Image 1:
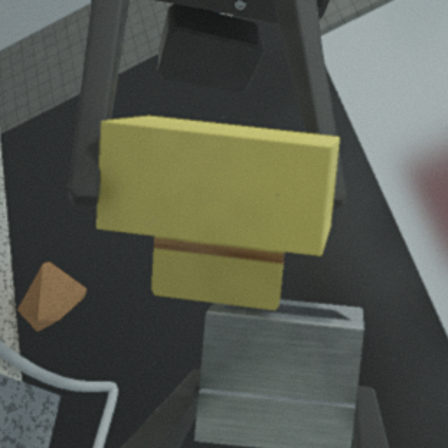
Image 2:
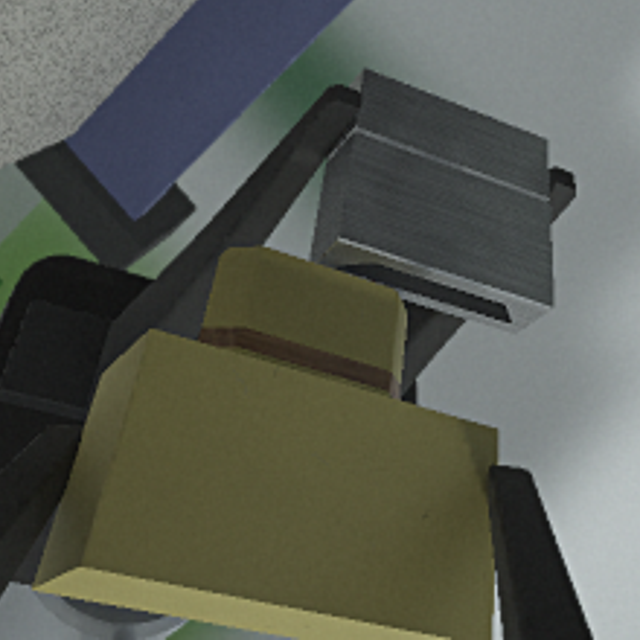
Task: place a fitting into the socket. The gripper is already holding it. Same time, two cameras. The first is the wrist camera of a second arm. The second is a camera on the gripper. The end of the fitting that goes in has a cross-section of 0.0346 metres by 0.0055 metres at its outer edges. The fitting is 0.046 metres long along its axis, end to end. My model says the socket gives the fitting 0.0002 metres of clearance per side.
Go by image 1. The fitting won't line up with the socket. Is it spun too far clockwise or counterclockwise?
It's spun 2° too far clockwise.
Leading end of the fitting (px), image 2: [325, 273]
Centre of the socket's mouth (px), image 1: [288, 309]
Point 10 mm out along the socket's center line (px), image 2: [429, 349]
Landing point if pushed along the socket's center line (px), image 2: [326, 262]
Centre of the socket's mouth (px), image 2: [432, 290]
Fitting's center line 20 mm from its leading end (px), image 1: [223, 227]
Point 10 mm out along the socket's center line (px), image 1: [291, 274]
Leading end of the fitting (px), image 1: [217, 298]
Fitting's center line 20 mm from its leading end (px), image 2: [302, 403]
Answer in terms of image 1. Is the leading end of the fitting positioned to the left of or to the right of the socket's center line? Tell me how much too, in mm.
Left, 19 mm
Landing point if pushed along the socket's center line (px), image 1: [217, 305]
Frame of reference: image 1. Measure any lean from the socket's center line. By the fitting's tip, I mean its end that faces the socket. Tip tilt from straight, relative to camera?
3° away from the camera.
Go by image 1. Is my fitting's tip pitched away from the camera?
Yes.
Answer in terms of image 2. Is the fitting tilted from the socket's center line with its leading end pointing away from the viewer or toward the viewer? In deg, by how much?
Toward, 3 deg
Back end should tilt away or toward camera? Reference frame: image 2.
toward
